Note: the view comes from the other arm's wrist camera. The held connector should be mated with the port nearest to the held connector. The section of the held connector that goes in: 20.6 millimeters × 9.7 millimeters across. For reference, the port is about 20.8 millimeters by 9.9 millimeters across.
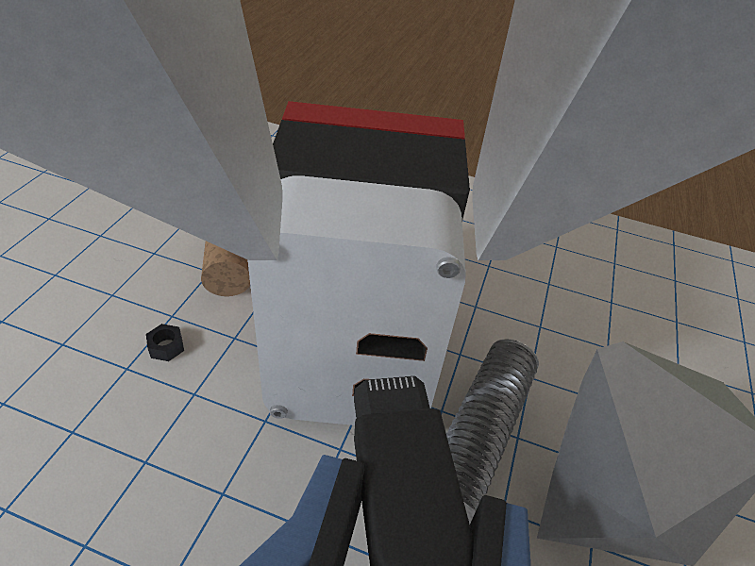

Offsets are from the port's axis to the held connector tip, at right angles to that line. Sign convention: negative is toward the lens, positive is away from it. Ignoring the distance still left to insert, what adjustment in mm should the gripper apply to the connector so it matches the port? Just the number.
-2.0
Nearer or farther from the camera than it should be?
farther
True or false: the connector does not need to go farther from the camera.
True
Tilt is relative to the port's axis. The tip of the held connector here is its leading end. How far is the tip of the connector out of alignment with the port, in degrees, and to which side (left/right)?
12 degrees, left
